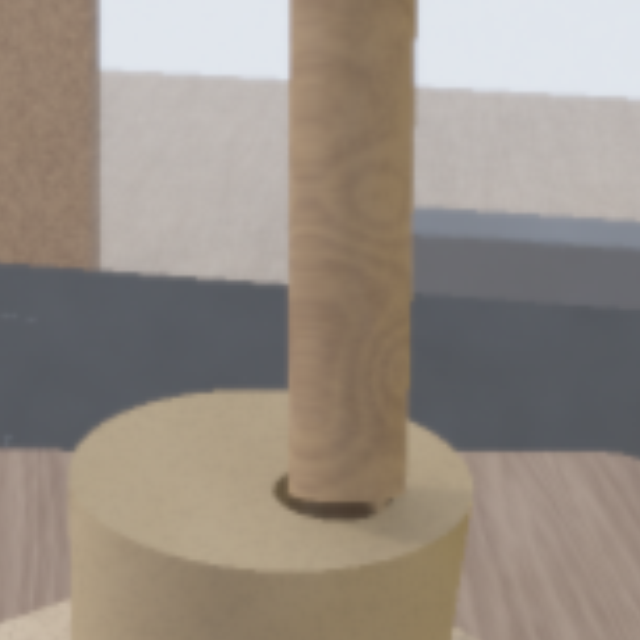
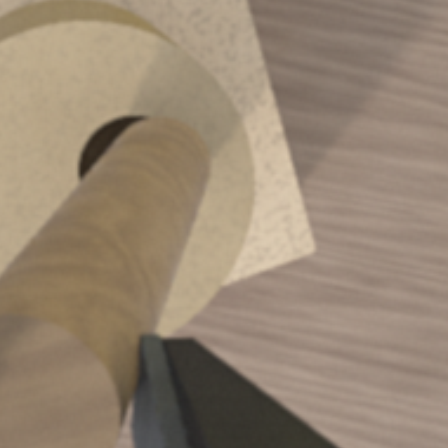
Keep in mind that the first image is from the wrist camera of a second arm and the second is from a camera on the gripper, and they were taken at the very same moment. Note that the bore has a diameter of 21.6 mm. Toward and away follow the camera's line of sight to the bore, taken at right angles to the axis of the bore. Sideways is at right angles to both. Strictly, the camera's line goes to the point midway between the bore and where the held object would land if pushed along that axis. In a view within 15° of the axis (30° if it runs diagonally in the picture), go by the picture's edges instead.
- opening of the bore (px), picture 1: (332,492)
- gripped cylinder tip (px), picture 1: (347,490)
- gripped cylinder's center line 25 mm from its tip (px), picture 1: (348,347)
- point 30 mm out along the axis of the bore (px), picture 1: (347,335)
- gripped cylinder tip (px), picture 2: (158,168)
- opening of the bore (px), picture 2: (129,167)
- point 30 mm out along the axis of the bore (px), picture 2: (150,212)
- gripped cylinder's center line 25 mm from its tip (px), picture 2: (139,201)
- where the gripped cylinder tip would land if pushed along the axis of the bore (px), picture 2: (156,164)
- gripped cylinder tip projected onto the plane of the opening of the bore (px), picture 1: (345,506)
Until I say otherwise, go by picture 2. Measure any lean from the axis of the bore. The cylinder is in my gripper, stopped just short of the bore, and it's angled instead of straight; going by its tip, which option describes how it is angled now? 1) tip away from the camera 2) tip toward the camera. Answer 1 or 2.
1
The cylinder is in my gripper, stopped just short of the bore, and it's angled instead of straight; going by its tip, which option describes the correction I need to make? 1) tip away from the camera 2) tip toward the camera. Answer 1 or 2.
2
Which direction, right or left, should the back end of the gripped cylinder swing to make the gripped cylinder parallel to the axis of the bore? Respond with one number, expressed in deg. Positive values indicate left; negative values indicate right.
-14
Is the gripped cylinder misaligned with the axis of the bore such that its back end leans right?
no
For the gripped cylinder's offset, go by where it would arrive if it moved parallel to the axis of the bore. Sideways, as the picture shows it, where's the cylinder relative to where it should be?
Too far right
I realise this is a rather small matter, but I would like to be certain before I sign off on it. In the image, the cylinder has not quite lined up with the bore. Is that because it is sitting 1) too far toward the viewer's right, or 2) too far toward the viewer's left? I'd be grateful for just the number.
1
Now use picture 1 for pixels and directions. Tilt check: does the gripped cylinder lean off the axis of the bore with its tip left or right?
right
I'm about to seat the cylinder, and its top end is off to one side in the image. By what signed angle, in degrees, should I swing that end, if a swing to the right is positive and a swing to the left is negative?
5°
